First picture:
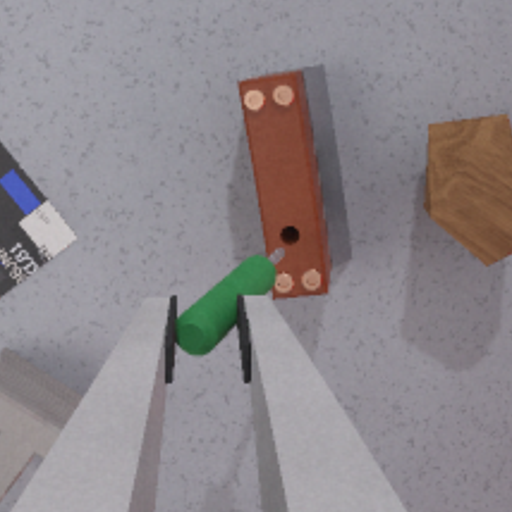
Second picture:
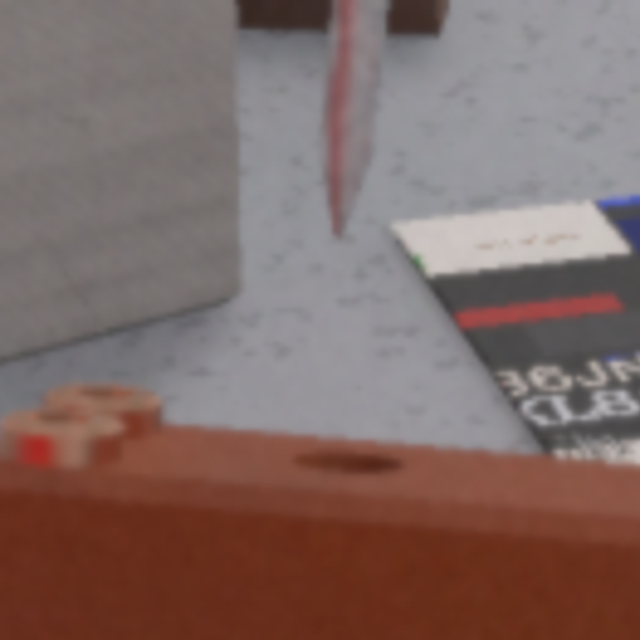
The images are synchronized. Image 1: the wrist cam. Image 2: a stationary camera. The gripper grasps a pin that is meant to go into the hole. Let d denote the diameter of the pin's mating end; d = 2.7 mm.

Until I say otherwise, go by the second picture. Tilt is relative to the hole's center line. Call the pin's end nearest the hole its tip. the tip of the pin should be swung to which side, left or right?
right
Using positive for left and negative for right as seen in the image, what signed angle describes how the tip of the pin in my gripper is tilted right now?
3°
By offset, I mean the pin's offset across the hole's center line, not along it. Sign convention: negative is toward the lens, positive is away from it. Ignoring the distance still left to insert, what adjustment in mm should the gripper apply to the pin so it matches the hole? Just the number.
-1.2
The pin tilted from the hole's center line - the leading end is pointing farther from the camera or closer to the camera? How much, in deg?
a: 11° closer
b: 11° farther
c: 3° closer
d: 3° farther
a
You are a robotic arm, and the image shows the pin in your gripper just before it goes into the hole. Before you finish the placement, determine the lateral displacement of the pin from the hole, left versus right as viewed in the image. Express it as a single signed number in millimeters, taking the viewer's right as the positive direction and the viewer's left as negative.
-1.0 mm
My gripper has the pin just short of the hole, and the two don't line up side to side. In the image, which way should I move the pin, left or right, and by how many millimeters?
Right, 1.0 mm
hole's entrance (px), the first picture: (290, 235)
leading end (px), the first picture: (284, 249)
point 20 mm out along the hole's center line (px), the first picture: (284, 252)
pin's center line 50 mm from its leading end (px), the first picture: (225, 305)
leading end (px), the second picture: (338, 238)
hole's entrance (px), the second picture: (347, 462)
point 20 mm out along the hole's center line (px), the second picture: (367, 56)
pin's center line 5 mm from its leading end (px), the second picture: (347, 135)
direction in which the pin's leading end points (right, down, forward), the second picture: [-0.10, 0.98, 0.16]
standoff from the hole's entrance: 11.0 mm
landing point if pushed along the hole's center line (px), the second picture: (327, 457)
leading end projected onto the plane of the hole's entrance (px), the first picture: (287, 239)
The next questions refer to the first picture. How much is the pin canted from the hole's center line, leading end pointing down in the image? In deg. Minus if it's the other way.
-2
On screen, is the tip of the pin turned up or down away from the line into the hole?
up
